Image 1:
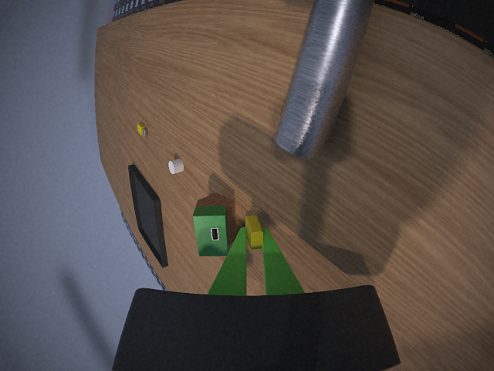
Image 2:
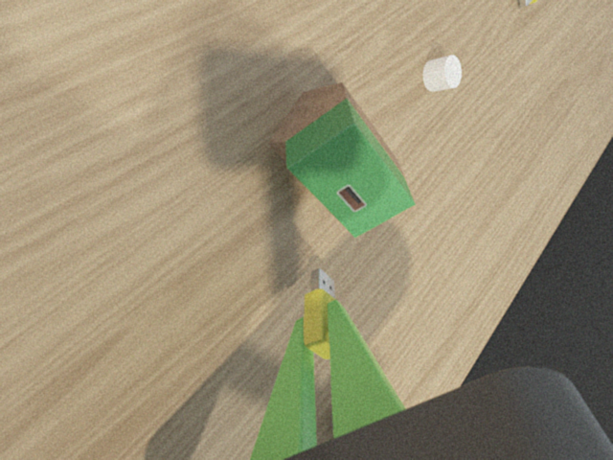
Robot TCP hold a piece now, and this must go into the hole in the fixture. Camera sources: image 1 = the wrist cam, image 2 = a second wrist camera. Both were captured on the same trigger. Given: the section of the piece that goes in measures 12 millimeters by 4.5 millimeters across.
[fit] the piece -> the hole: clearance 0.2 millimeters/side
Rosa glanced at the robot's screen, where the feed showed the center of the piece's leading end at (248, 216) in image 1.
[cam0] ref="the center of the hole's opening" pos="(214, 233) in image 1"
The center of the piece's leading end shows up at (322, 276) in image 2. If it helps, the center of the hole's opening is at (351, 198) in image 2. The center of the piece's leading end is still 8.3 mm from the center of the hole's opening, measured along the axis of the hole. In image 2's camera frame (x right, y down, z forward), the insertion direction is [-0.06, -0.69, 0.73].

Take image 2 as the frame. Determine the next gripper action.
Swing the piece's back end 5.0° right and 3.1° towards the camera, pivoting on its tip. Move the piece 17.1 mm right and 33.9 mm towards the camera. Then push it straight in.
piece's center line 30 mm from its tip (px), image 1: (255, 236)
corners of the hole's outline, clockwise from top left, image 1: (211, 228), (217, 228), (218, 239), (212, 239)
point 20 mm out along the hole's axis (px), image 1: (213, 247)
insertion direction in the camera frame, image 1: [-0.06, -0.37, 0.93]
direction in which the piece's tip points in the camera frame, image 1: [-0.16, -0.36, 0.92]
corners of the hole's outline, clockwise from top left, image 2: (337, 192), (348, 185), (365, 205), (354, 211)
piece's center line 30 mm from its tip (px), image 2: (323, 338)
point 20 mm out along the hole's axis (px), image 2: (359, 234)
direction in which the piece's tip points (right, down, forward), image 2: [0.02, -0.73, 0.68]
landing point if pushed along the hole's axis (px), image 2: (321, 262)
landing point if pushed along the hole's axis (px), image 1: (247, 211)
